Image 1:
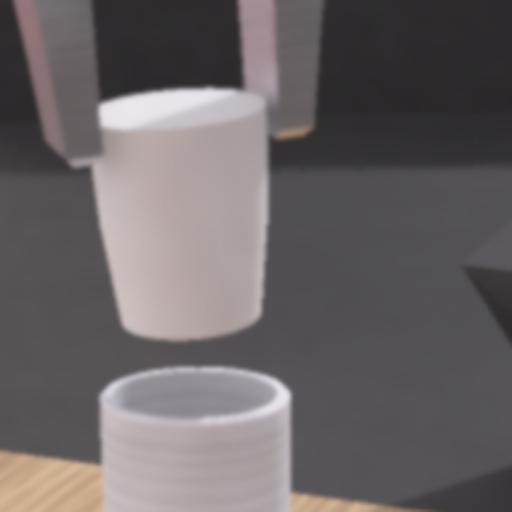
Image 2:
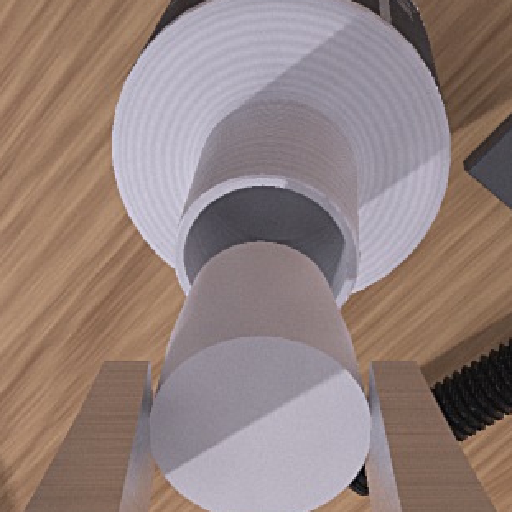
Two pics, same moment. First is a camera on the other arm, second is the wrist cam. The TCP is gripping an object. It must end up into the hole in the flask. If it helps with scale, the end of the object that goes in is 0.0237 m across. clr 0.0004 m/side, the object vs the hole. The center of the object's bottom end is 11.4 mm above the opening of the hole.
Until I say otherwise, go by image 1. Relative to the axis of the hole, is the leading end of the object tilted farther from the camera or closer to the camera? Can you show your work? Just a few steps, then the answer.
If it were straight, the object would be seen about 76° from end-on
It's seen about 71° from end-on
Its tail end leans 76 - 71 = 5° closer to the camera, so its leading end points farther from the camera
Answer: farther
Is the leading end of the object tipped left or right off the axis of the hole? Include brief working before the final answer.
Leading end at (191, 316)
30 mm back along its center line: (175, 112)
If it were straight, that would be at (187, 109)
The difference has a component of 11.5 px left
At about 7.17 px/mm, that's 11.5 / 7.17 = 1.6 mm
Its tail end leans asin(1.6 / 30) = 3° that way, so its leading end points right
Answer: right
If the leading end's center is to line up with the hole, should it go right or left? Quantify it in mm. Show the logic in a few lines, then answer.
Leading end at (191, 316), hole at (194, 393)
Gap along the axis ≈ 11.4 mm
Pushed straight in, it lands at (192, 391)
Its miss has a component of 2.2 px left
Scale that way ≈ 6.86 px/mm
Offset = 2.2 / 6.86 = 0.3 mm
Answer: right, 0.3 mm
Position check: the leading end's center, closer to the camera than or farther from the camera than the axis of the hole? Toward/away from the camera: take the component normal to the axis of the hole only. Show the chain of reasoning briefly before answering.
Image 1: leading end at (191, 316), hole at (194, 393)
Image 2: leading end at (260, 307), hole at (265, 261)
Let g be the gap along the axis, d the offset away from image 1's camera, and s the offset to the right in image 1
s ≈ -0.3 mm
In image 1 it looks 11.2 mm out along the axis: 0.96 g + 0.29 d = 11.2
In image 2 it looks 6.4 mm out along the axis: 0.48 g + 0.87 d - 0.14 s = 6.4
Solving: g = 11.4 mm, d = 1.0 mm
Answer: farther
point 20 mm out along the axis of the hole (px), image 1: (192, 259)
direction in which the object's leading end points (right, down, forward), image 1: [0.09, 0.94, 0.32]
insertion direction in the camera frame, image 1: [0.03, 0.97, 0.25]
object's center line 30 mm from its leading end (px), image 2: (260, 430)
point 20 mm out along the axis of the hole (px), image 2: (255, 334)
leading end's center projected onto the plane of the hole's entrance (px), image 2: (265, 267)
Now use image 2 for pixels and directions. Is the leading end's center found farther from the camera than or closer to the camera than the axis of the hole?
farther
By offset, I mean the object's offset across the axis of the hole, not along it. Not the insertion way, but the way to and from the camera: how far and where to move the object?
1.1 mm closer to the camera
